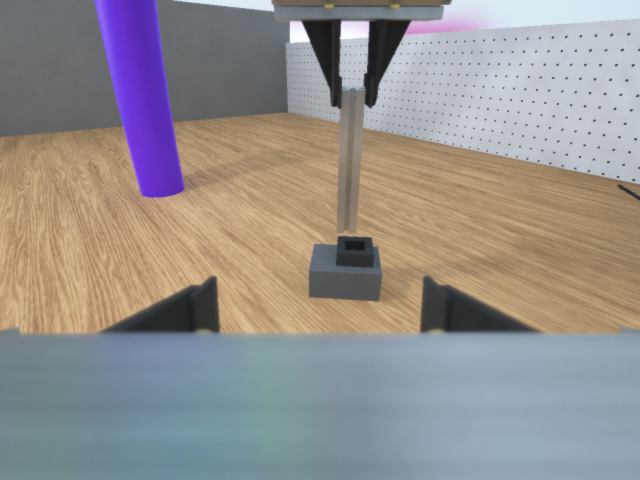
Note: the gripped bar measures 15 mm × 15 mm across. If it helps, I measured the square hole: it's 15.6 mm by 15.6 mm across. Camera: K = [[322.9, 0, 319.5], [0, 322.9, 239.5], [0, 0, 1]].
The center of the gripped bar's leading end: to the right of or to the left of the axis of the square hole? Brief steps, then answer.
Tip at (346, 228), square hole at (355, 244)
Gap along the axis ≈ 14.3 mm
Pushed straight in, it lands at (345, 244)
Its miss has a component of 9.5 px left
Scale that way ≈ 1.24 px/mm
Offset = 9.5 / 1.24 = 7.7 mm
Answer: left
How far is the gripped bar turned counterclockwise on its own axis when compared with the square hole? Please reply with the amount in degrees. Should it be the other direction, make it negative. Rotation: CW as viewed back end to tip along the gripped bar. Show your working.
Across its tip, its midline runs from (336, 228) to (356, 228)
Matched to the square hole, that would run from (336, 228) to (356, 228)
So it's rolled about 0°
Answer: 0
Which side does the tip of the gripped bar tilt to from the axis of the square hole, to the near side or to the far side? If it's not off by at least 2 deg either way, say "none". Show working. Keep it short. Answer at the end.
If it were straight, the gripped bar would be seen about 64° from end-on
It's seen about 60° from end-on
Its back end leans 64 - 60 = 4° to the near side, so its tip points to the far side
Answer: far side
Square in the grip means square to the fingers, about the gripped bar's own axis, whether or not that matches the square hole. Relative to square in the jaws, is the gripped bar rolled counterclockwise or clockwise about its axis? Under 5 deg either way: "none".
clockwise
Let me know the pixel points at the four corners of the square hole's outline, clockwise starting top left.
(345, 239), (364, 240), (365, 250), (345, 249)
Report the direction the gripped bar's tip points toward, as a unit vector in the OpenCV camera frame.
[0.00, 0.85, 0.53]
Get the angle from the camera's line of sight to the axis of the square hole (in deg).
61
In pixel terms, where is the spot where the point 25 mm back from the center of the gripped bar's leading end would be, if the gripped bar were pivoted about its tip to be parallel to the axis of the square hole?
(348, 198)
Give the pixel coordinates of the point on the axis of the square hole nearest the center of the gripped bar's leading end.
(356, 228)
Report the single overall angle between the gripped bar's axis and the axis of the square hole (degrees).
3
